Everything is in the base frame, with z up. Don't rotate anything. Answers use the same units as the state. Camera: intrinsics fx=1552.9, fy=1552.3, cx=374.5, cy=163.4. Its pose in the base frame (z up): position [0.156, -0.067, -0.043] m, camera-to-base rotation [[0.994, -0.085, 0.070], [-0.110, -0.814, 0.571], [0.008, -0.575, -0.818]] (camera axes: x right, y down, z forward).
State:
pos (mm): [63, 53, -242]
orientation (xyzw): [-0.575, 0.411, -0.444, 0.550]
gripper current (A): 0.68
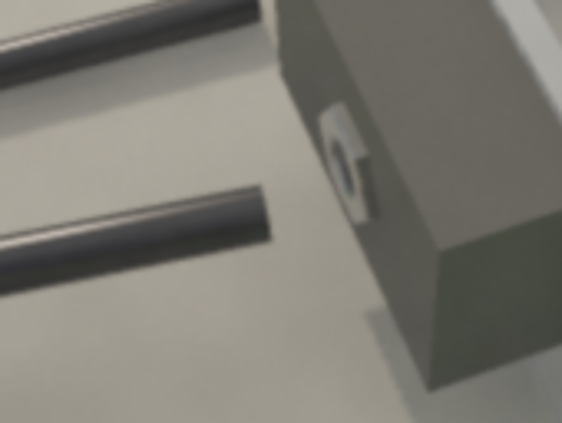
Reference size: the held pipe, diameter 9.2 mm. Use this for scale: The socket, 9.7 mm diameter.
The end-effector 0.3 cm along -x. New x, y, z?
[60, 53, -242]
